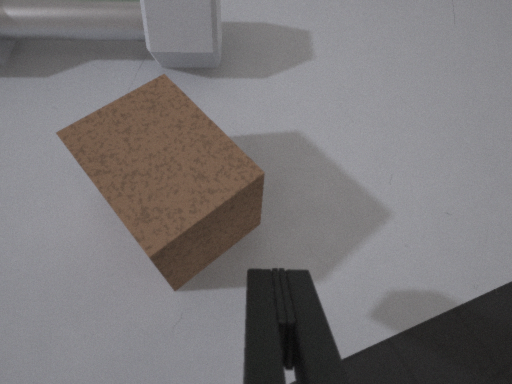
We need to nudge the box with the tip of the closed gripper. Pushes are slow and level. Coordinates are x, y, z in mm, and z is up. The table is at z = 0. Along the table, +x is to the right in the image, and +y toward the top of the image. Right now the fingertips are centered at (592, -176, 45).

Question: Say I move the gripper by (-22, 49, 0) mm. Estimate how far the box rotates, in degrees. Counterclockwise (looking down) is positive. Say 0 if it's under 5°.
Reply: 17

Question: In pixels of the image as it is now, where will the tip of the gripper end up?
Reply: (222, 170)

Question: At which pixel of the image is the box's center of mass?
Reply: (169, 183)

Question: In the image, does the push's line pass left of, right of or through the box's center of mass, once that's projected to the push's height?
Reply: Right of it
